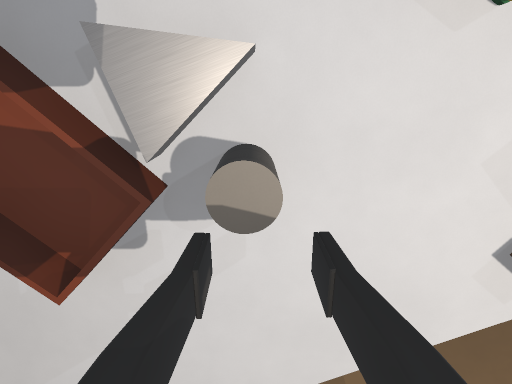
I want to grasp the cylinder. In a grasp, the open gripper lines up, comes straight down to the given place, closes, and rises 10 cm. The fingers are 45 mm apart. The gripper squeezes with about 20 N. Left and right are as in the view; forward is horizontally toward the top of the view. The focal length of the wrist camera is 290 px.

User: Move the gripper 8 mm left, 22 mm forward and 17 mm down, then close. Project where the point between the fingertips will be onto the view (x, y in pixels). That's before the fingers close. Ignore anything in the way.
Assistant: (244, 194)

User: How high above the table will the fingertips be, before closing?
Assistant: 39 mm

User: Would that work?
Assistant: Yes.

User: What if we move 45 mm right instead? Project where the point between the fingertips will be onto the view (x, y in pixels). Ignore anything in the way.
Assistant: (362, 252)

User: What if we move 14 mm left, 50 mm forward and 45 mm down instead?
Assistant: (235, 129)
